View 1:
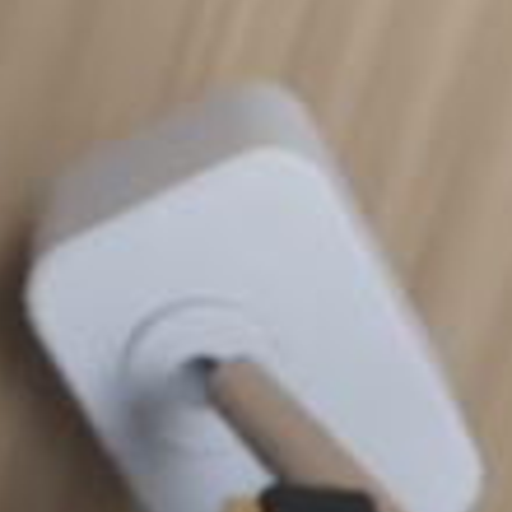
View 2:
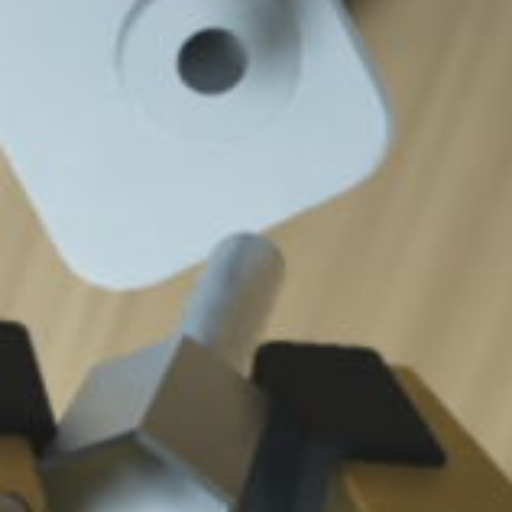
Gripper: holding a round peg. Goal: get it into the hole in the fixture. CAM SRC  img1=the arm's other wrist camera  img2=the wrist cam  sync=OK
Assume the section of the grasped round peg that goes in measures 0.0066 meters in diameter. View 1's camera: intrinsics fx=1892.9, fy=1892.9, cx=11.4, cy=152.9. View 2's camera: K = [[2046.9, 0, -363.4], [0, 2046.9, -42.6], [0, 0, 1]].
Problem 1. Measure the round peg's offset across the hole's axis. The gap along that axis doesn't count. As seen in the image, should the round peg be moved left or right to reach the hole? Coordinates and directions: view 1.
Left
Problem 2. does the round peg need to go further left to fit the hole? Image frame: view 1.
yes
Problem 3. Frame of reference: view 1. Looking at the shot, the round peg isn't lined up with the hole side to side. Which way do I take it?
Left
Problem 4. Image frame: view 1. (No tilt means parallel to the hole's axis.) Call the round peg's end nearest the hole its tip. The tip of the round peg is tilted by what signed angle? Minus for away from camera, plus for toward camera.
+6°
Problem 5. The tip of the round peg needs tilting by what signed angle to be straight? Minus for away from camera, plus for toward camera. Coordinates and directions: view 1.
-6°
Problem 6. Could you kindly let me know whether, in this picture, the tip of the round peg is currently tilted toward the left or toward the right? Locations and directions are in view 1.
The tip is tilted toward the left.
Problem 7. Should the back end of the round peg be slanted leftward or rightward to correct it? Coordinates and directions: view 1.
It should be slanted leftward.
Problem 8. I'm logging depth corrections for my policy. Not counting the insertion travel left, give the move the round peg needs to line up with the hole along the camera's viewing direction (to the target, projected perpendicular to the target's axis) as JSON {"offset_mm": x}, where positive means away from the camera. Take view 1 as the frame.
{"offset_mm": 11.4}
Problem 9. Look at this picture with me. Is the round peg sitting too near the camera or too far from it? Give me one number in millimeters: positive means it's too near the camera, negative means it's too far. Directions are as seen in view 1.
+11.4 mm
